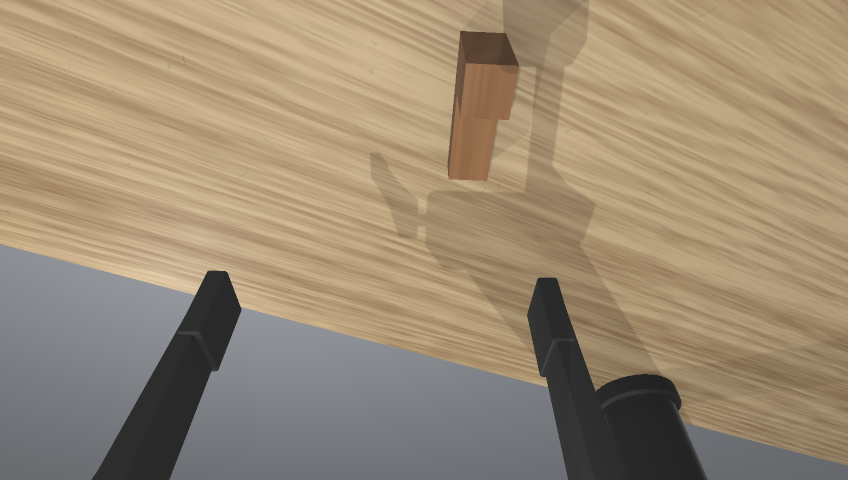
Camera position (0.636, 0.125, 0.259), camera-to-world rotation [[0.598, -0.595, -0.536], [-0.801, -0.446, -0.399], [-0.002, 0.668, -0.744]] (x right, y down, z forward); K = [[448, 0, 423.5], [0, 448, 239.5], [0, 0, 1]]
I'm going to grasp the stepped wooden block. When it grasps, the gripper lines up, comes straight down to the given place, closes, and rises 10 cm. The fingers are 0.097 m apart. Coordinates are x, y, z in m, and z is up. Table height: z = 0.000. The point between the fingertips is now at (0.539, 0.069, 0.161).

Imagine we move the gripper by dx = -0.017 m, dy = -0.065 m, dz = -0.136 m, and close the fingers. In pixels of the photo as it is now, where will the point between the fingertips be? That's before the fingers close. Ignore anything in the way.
(470, 186)

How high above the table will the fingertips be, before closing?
0.026 m

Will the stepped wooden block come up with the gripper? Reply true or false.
false
